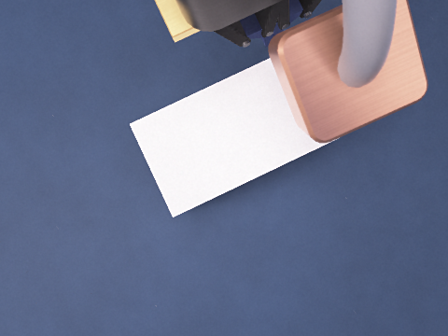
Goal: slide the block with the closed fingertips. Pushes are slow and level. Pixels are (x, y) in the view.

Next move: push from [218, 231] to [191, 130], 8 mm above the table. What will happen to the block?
It slides, and turns clockwise by about 35° (seen from above).
